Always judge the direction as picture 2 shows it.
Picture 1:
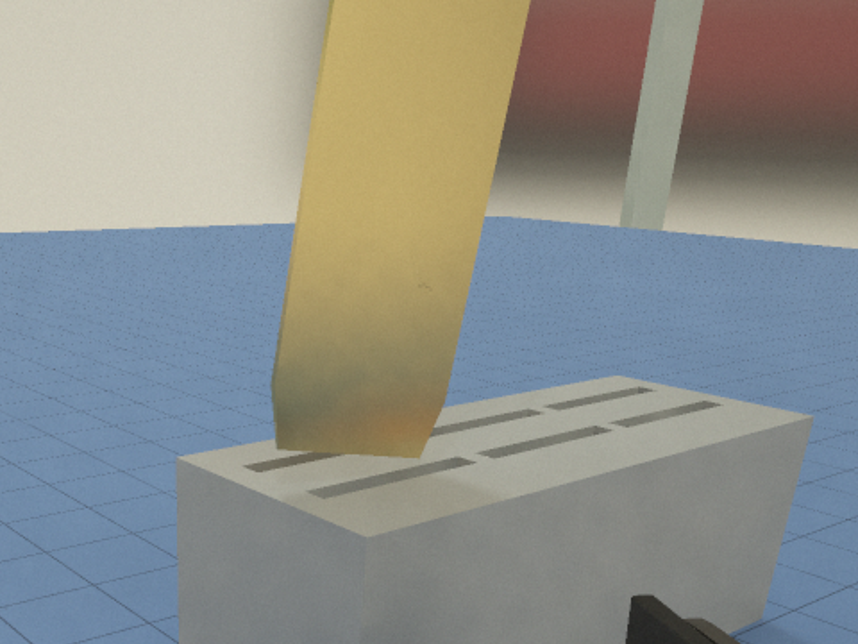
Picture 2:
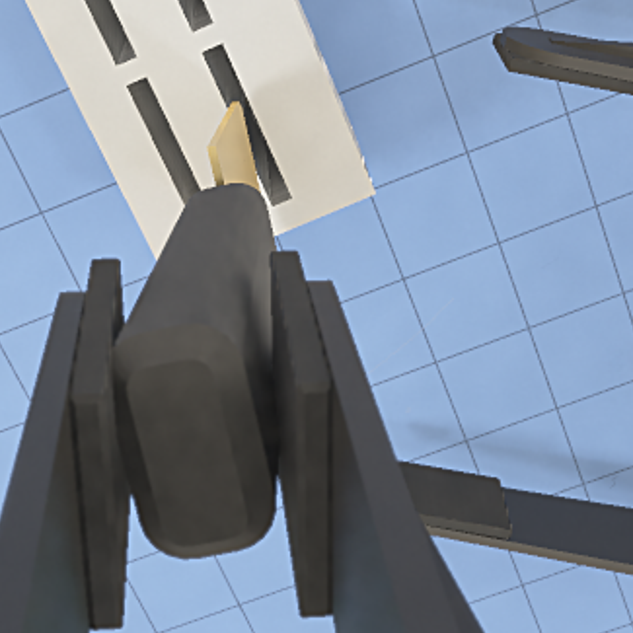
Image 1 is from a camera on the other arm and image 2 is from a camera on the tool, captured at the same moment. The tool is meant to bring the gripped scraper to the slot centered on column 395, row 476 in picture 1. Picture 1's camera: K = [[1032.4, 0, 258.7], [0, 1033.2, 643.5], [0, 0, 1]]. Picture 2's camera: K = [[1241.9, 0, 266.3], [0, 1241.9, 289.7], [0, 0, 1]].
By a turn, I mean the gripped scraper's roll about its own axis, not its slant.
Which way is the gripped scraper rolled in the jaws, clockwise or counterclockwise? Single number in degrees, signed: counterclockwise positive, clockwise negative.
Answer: +10.7
